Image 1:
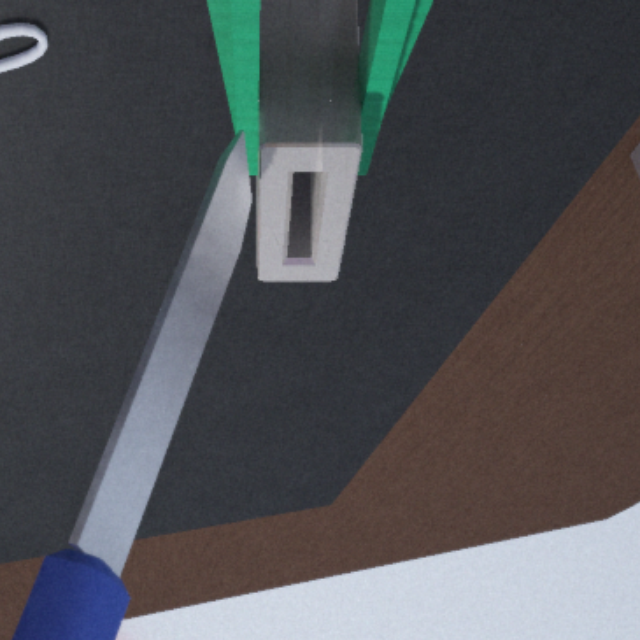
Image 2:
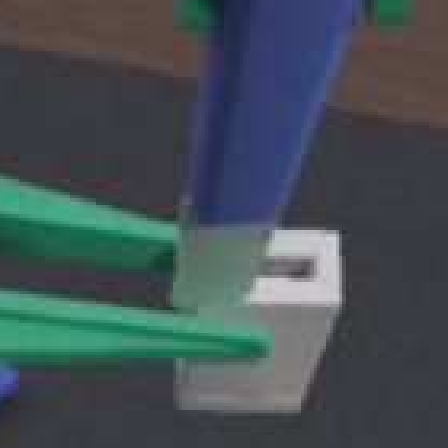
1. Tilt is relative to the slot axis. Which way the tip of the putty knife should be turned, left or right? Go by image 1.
It should be turned to the left.

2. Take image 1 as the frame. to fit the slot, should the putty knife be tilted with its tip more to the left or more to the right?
left

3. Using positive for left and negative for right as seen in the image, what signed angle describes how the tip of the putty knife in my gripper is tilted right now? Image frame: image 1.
-17°

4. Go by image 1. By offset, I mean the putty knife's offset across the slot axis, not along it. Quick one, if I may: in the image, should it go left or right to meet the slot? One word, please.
right

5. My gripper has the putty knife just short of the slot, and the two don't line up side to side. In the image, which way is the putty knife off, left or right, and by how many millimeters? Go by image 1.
Left, 9 mm

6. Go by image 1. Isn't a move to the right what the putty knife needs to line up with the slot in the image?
Yes

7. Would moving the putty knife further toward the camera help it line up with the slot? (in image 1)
No

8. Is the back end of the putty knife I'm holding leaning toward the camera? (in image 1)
Yes.

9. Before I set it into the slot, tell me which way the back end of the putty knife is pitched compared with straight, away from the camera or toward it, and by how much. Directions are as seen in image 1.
Toward the camera by 4°

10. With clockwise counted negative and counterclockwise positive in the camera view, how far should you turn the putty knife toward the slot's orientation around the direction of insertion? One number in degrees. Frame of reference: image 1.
-7°

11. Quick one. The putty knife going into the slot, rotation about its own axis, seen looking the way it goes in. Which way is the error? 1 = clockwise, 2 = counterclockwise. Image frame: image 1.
2

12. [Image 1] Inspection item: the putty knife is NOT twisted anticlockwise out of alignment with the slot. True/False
False
